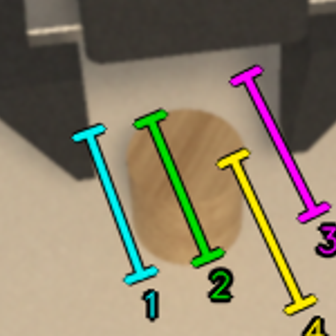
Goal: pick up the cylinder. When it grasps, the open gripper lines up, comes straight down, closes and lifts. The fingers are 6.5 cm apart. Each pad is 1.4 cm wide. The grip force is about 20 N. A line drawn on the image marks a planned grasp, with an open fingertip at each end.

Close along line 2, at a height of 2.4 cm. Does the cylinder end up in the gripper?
Yes
